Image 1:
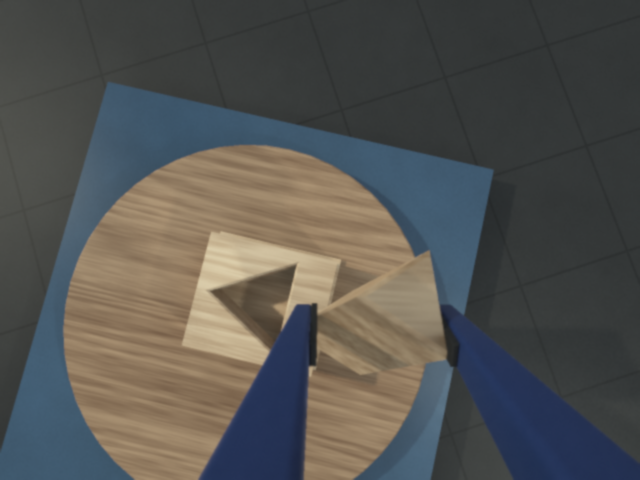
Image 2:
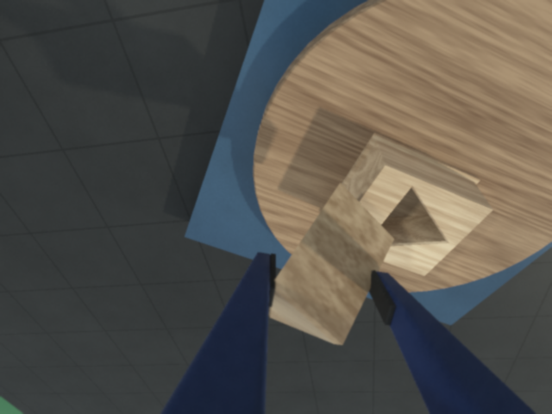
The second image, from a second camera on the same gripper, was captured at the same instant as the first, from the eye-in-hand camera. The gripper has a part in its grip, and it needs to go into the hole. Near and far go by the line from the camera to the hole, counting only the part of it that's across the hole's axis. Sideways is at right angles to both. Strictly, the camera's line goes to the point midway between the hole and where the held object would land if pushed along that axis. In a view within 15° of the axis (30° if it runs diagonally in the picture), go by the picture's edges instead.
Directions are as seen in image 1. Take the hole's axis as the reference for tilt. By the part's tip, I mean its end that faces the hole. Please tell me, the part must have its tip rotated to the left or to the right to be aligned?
To the right.
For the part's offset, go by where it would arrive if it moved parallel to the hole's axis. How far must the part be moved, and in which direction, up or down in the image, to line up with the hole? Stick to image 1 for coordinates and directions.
9.8 mm up
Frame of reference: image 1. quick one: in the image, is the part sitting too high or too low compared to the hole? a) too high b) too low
b
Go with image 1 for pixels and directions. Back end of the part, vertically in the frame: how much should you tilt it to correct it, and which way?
17.0°, down
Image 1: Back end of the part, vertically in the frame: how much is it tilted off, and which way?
17.0°, up
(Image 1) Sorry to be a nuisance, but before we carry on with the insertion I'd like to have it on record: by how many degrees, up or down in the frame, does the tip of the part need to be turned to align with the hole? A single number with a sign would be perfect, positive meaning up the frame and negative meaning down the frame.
+17.0°
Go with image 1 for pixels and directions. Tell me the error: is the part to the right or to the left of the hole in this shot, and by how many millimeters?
To the right, 28.9 millimeters
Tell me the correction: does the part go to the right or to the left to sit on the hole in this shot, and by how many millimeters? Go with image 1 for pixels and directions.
To the left, 28.9 millimeters
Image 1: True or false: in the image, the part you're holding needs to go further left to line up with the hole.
True
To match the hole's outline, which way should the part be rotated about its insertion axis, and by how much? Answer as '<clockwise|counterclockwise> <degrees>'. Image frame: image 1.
clockwise 13.2
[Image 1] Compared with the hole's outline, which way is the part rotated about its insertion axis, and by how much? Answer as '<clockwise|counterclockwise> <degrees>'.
counterclockwise 13.2
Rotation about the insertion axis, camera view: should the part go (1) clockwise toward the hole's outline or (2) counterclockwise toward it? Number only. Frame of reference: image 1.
1
